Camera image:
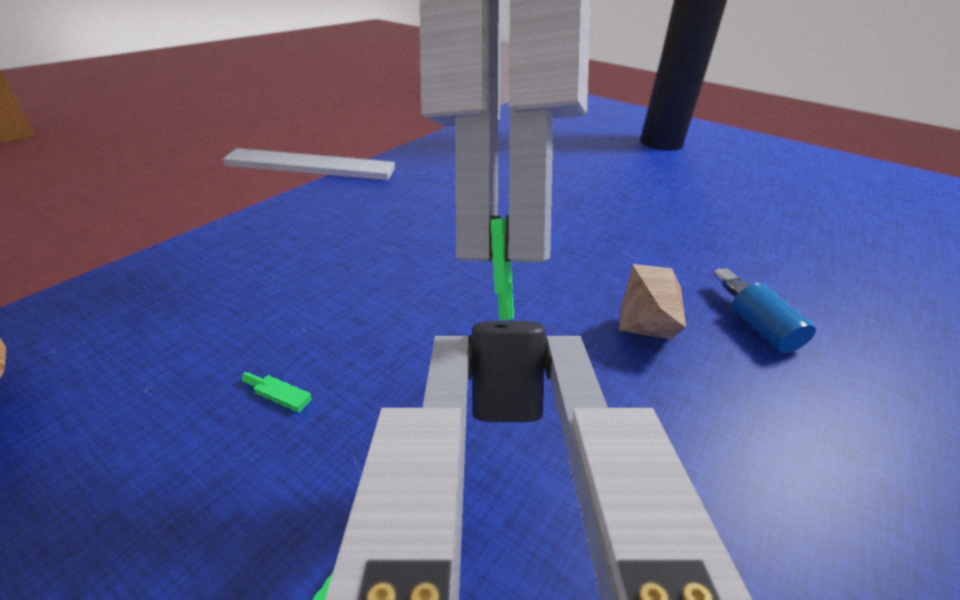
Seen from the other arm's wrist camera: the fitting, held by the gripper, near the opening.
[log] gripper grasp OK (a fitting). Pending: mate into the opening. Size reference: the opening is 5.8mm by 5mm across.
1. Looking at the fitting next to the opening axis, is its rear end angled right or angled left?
Left

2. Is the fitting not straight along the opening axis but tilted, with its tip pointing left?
No

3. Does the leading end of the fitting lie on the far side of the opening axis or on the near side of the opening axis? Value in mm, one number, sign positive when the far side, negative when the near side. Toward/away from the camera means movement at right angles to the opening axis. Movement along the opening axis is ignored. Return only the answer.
1.2

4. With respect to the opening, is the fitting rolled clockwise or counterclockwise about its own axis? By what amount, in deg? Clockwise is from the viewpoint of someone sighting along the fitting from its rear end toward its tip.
Unclear from this view: somewhere between 31 deg clockwise and 1 deg counterclockwise. A closer look or another angle would help.
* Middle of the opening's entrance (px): (500, 326)
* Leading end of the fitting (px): (505, 318)
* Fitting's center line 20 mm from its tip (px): (502, 266)
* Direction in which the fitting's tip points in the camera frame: [0.06, 0.98, 0.18]
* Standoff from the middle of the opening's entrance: 2.6 mm
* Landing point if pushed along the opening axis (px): (505, 325)
